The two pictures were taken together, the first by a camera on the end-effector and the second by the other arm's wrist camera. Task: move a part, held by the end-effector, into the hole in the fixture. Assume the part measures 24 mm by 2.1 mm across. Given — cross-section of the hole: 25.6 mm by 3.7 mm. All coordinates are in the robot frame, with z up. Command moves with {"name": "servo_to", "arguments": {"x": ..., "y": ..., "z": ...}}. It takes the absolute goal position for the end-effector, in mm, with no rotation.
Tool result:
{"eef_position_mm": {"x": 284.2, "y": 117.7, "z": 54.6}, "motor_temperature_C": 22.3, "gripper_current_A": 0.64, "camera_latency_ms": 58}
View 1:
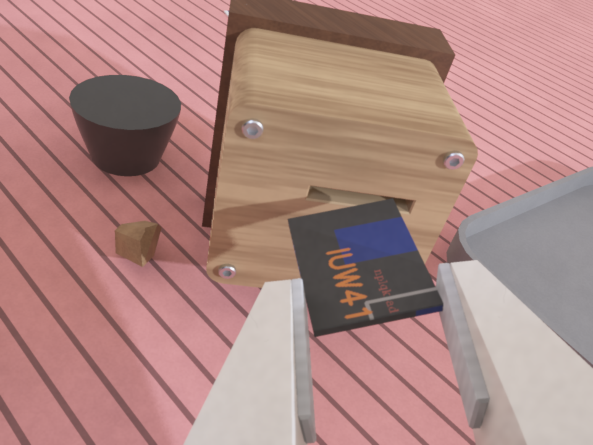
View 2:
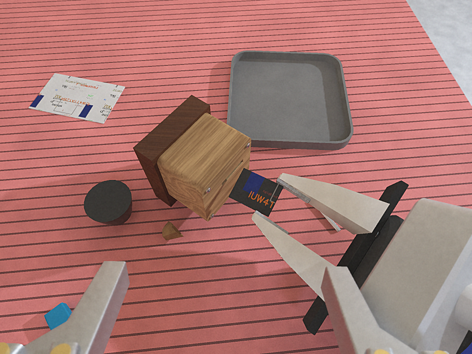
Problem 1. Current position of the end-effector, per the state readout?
{"x": 284.2, "y": 117.7, "z": 54.6}
